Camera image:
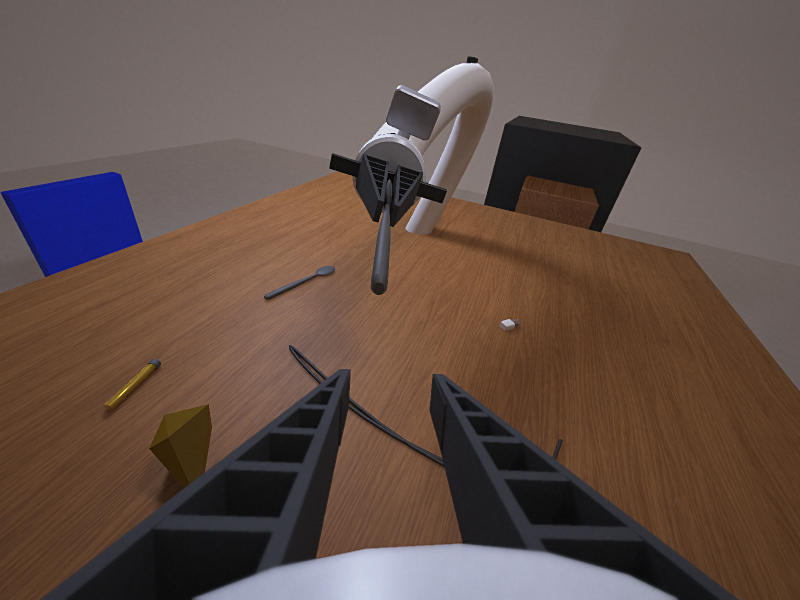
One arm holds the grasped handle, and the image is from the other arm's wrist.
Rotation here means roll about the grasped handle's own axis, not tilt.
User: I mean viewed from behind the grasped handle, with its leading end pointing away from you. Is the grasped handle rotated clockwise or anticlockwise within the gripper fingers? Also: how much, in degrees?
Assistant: Clockwise, 10°
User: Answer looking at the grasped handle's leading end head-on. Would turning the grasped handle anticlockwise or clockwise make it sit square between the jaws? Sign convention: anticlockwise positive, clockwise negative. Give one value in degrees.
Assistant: -10
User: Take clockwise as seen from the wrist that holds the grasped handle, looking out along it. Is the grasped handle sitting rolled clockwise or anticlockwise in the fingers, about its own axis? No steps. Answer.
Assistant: Clockwise
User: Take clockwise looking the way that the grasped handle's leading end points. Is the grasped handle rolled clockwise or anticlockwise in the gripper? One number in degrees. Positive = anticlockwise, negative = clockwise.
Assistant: -10
